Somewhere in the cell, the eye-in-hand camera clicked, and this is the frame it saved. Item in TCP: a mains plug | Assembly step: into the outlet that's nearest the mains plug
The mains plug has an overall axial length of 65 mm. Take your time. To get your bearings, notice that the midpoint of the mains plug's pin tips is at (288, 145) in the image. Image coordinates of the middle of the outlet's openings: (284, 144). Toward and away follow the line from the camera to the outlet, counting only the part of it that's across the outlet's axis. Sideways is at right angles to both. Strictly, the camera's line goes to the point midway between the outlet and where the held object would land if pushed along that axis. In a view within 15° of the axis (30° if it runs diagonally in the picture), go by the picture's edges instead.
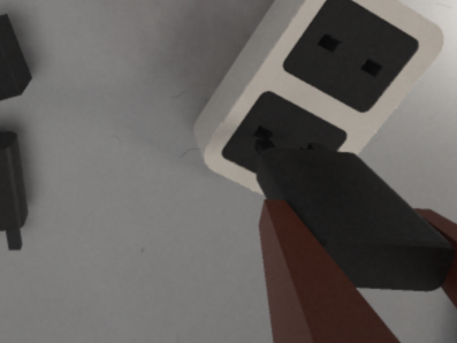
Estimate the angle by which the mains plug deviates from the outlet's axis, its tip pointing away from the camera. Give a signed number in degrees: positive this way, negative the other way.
0.0
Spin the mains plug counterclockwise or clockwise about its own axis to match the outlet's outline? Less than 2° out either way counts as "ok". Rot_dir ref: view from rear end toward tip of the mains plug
Clockwise
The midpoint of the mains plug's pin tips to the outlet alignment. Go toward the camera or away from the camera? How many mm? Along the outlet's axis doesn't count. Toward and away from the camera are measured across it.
Away, 3.9 mm
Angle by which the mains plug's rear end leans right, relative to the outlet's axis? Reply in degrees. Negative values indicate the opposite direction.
0.0
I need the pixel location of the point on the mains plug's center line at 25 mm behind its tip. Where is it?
(315, 179)
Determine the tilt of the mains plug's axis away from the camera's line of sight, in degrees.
35.9°
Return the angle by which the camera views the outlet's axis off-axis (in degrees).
35.5°
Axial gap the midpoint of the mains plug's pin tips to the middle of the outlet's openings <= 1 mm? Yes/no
No
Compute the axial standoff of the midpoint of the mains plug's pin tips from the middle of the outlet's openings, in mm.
7.3 mm
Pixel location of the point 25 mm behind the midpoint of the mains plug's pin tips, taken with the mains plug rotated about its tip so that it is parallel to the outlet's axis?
(315, 179)
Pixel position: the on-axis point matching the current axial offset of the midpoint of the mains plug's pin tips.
(290, 153)
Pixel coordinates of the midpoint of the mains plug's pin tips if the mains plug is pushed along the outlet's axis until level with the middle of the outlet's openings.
(281, 136)
